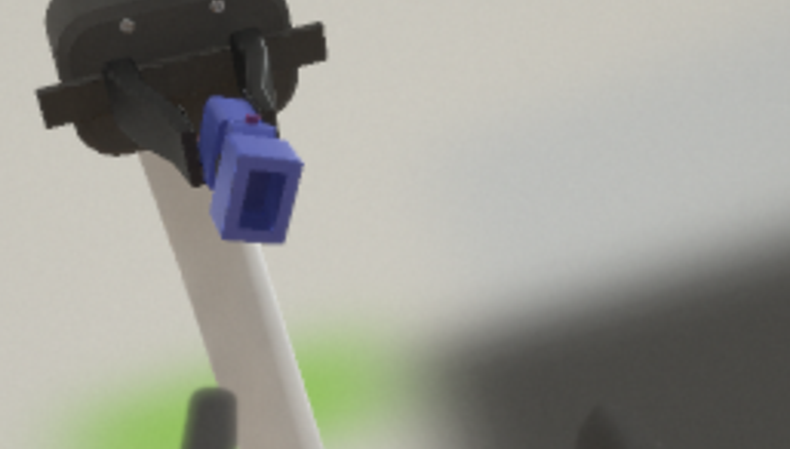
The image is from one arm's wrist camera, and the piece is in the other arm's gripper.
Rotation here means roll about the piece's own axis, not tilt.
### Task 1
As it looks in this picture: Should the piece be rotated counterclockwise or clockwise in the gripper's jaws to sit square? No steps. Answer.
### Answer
Counterclockwise

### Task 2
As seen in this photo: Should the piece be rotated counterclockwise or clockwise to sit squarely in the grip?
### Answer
Counterclockwise
